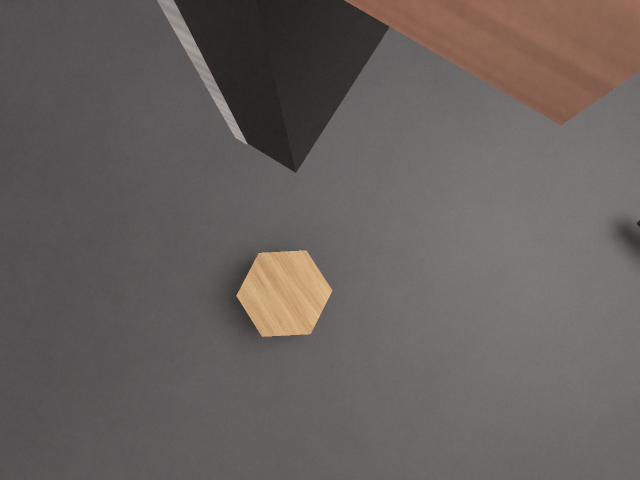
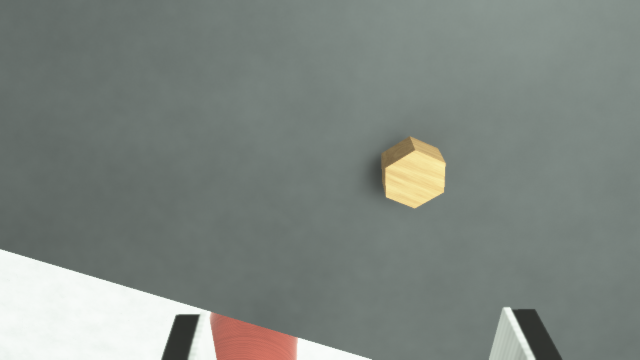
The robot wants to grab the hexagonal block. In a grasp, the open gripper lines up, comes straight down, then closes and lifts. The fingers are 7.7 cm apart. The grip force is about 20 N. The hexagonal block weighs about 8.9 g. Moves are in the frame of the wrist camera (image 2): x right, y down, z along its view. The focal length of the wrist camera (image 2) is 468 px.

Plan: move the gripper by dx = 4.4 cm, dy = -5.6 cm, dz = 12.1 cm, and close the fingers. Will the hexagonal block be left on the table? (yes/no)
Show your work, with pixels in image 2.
Open fingertips: (347, 154) and (492, 153)
Their height above the table: 1.4 cm
Way in: clear.
The fingers overlap it by 0.3 cm from their tips.
Width at the pads: 3.1 cm
Once gripped, the pads press on it head-on.
Weight: about 8.9 g
Center of mass: (412, 172), 1.0 cm horizontally from the middle of where it's gripped
The pads can hold that.
Answer: no
